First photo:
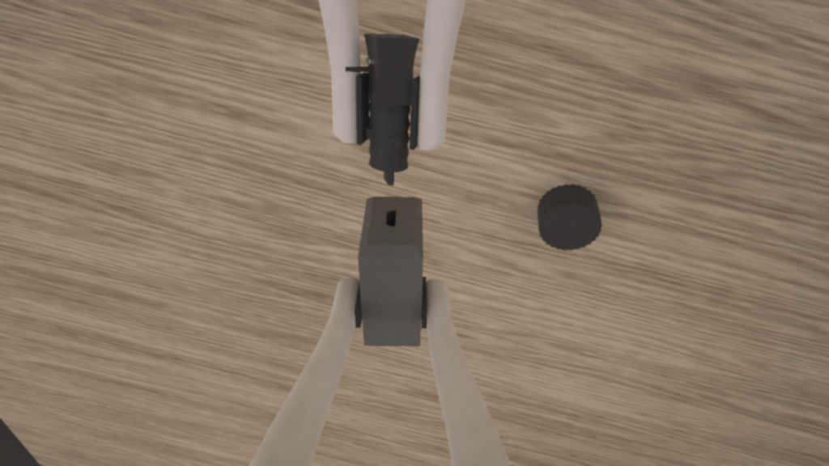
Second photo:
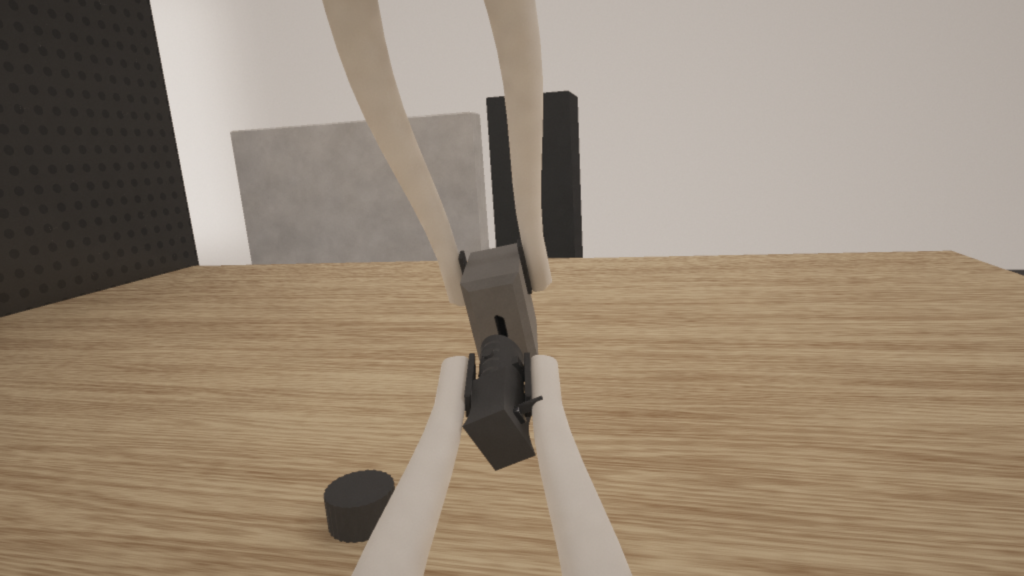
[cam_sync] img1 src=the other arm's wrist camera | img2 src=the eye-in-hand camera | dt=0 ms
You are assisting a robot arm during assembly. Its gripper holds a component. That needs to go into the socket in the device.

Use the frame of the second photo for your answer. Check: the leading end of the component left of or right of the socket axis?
right
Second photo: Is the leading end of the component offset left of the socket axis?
no
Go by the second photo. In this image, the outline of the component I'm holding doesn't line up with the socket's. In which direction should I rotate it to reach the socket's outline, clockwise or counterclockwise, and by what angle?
Clockwise, 16°.
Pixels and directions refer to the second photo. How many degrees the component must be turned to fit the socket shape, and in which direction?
16° clockwise
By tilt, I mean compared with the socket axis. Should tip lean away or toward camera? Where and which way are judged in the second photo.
away
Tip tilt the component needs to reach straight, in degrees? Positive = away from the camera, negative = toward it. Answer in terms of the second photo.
+11°
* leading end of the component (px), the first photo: (388, 181)
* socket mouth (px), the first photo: (391, 218)
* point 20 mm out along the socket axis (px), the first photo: (390, 156)
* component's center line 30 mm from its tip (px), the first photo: (390, 68)
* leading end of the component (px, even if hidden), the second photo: (502, 345)
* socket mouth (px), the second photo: (501, 328)
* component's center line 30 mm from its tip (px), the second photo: (500, 418)
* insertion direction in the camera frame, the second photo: [0.02, -0.32, 0.95]
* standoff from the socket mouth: 12.0 mm
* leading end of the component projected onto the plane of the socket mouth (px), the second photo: (504, 329)
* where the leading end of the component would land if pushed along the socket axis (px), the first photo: (388, 217)
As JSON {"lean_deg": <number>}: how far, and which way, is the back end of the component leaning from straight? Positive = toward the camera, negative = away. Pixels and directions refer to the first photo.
{"lean_deg": -11}
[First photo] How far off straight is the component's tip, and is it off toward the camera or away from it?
11°, toward the camera
